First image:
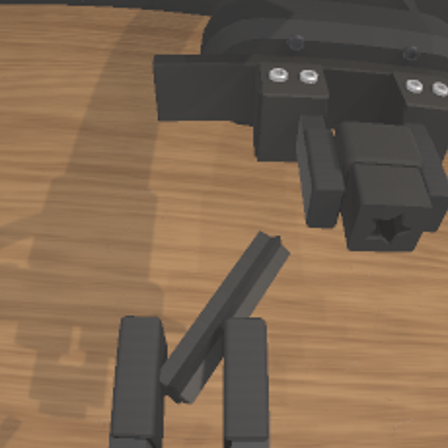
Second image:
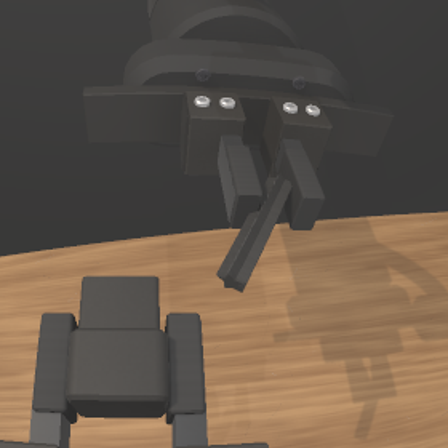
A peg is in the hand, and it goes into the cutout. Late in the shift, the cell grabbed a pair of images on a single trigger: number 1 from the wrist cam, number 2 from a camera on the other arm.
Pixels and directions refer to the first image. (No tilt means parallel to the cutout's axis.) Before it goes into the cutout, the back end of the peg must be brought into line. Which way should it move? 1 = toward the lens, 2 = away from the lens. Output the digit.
2
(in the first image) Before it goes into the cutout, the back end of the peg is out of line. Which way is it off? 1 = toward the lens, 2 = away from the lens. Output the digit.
1
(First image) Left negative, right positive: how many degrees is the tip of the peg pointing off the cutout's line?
29°
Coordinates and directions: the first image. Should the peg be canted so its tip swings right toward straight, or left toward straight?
Left
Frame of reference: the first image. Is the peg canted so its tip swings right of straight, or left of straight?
Right
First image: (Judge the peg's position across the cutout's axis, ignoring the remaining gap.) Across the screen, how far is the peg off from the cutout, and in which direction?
25.2 mm to the left
